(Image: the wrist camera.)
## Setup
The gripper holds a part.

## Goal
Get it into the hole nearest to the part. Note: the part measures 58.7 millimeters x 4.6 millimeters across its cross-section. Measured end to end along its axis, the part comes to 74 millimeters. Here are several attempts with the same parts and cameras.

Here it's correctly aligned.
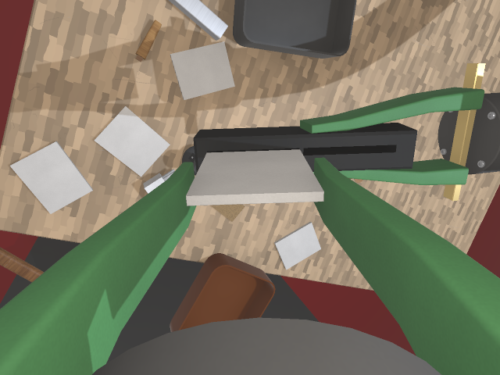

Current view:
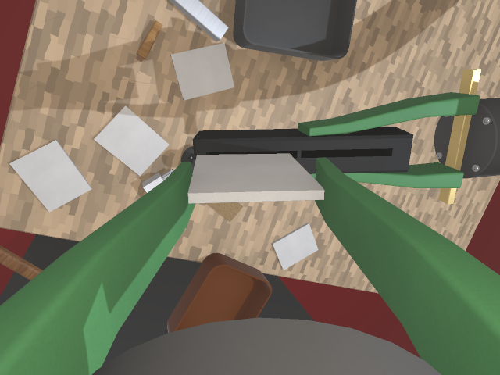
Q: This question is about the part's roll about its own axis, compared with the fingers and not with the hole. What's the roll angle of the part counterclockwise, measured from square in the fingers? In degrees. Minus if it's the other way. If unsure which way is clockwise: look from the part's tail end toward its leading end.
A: -3

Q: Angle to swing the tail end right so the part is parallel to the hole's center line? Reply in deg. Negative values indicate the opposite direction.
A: -6

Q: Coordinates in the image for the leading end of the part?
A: (243, 157)

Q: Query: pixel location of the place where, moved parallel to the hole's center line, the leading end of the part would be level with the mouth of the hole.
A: (243, 155)

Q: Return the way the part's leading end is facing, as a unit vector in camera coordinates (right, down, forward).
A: [-0.10, -0.31, 0.95]

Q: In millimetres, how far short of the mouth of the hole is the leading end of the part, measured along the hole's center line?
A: Unclear from nearly end-on: roughly 0 to 15 mm. A side view would help.

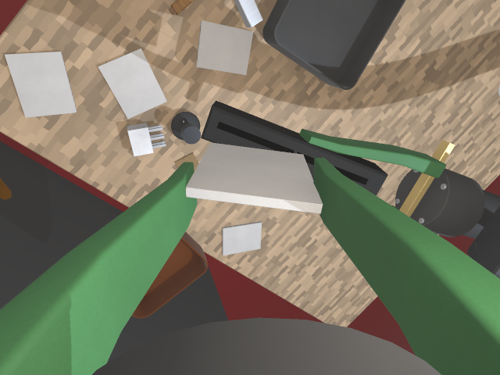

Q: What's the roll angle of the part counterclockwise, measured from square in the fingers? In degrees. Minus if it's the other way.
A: -9

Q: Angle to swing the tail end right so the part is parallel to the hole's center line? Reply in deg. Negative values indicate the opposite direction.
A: 2

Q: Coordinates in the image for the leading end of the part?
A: (256, 151)

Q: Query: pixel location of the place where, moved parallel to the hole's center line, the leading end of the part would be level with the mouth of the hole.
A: (256, 139)

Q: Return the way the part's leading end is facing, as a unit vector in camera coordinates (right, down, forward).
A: [0.03, -0.38, 0.92]

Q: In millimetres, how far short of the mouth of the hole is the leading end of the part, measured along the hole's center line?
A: Unclear from nearly end-on: roughly 20 to 45 mm. A side view would help.

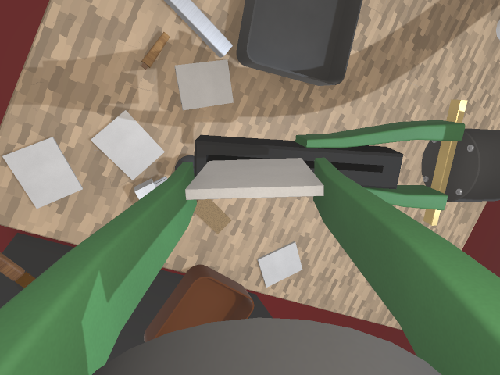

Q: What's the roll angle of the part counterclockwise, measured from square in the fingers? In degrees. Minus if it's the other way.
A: 0

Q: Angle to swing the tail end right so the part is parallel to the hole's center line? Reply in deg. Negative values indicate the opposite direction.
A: 2

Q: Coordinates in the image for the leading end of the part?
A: (255, 162)

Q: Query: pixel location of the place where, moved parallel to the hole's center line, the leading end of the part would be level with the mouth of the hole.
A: (254, 158)

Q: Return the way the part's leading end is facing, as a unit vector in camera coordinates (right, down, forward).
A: [0.02, -0.24, 0.97]

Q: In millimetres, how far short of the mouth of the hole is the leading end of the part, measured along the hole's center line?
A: Unclear from nearly end-on: roughly 0 to 23 mm. A side view would help.

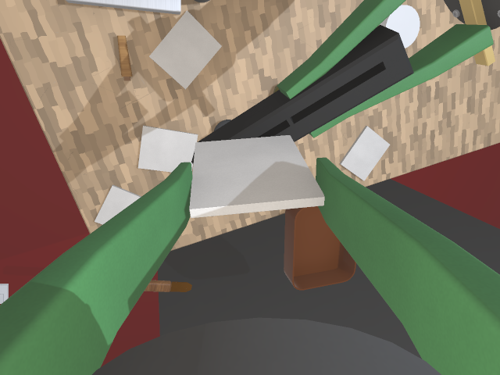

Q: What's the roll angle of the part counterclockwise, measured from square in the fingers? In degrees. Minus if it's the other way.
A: 0

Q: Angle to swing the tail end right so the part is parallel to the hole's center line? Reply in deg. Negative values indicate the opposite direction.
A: -5

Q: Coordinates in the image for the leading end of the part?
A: (243, 142)

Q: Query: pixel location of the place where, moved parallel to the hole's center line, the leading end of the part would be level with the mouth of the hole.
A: (243, 139)

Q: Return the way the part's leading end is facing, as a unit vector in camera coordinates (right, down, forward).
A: [-0.11, -0.50, 0.86]

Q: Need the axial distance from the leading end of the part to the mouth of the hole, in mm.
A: 3

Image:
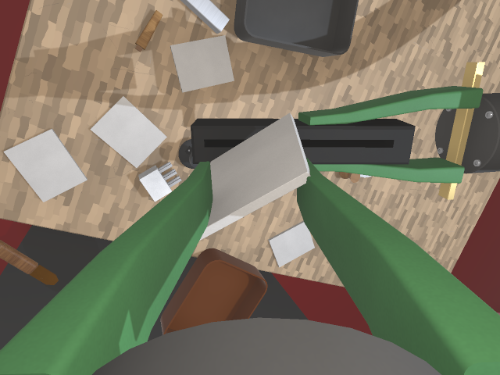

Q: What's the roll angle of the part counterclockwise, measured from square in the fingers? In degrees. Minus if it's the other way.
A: 32

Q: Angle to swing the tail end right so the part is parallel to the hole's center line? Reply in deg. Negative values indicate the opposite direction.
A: 0

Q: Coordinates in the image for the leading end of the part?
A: (250, 140)

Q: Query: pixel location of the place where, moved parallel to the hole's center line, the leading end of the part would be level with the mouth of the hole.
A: (250, 139)

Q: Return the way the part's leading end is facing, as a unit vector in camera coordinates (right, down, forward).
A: [0.01, -0.52, 0.86]

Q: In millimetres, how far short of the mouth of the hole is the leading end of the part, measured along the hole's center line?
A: Unclear from nearly end-on: roughly 0 to 14 mm. A side view would help.

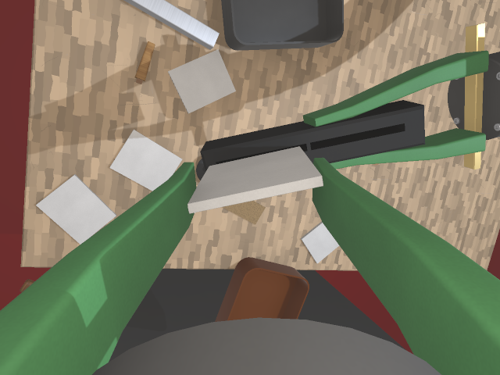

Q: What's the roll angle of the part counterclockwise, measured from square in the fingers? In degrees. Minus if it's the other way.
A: 11

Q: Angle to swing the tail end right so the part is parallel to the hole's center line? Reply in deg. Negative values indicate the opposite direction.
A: 1

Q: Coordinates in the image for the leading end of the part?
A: (254, 159)

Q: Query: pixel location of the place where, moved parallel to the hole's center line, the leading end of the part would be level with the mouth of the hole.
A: (254, 158)

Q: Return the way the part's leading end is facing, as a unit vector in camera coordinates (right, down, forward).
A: [0.02, -0.29, 0.96]

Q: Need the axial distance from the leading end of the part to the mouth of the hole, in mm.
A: 2

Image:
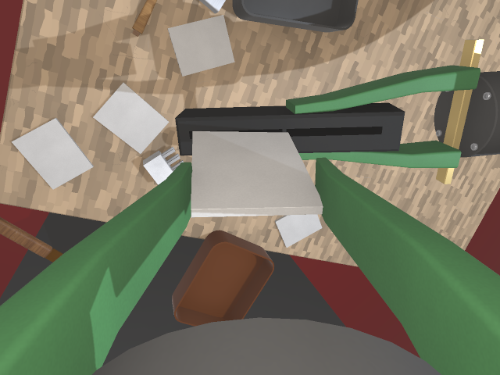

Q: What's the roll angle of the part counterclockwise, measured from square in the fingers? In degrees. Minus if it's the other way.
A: -6

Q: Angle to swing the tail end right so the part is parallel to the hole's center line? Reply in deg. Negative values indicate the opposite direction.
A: -13

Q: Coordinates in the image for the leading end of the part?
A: (241, 135)

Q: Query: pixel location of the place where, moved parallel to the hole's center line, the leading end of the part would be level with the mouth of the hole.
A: (242, 132)

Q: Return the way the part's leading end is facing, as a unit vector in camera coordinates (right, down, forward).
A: [-0.13, -0.58, 0.80]

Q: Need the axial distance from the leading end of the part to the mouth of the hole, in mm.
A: 7
